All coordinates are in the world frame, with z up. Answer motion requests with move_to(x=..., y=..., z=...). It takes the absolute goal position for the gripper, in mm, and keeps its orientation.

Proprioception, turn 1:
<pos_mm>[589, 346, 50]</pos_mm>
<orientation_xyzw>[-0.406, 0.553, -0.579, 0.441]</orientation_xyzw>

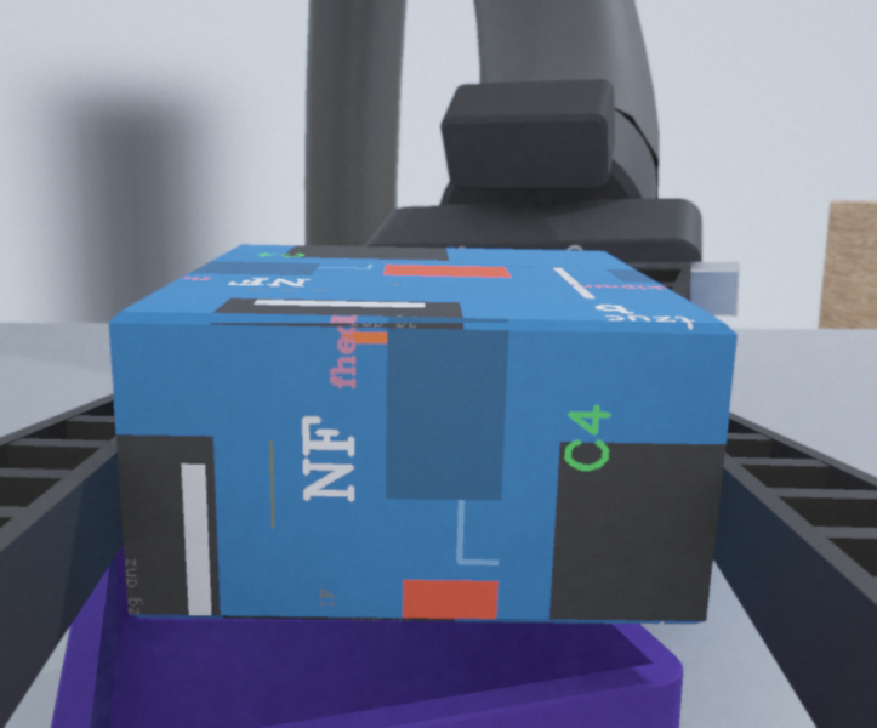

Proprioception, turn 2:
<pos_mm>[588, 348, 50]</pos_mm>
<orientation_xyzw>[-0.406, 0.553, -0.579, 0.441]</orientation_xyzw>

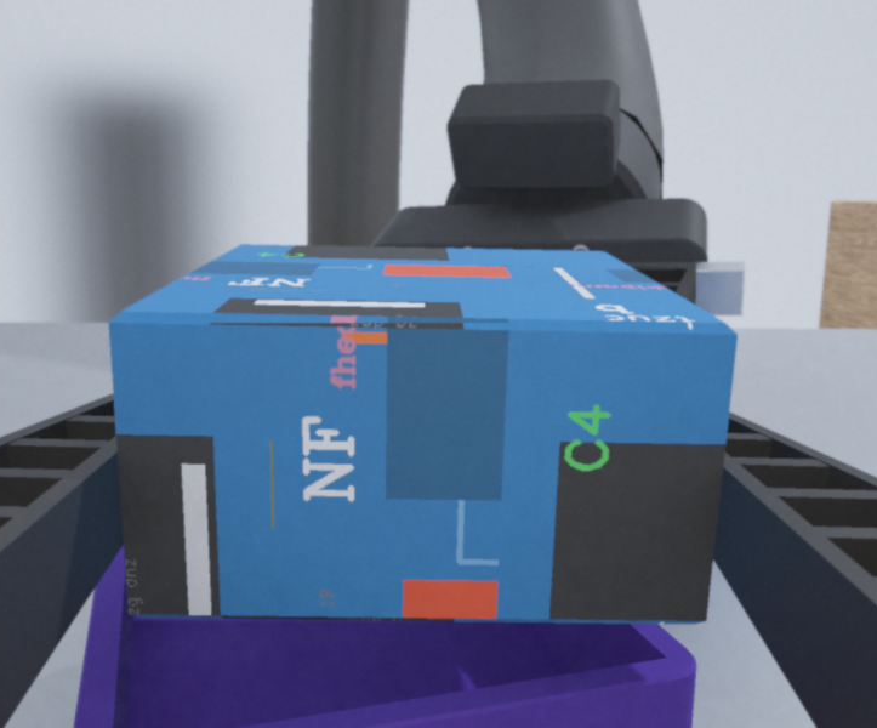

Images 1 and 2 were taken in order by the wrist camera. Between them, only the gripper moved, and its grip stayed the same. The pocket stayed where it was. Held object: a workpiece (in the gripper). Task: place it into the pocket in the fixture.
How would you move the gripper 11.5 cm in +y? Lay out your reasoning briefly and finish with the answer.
Now at [588, 348, 50]
Move by [0, 115, 0]
x: 588 + 0 = 588
y: 348 + 115 = 463
z: 50 + 0 = 50
Final answer: move_to(x=588, y=463, z=50)
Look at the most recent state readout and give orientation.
[-0.406, 0.553, -0.579, 0.441]
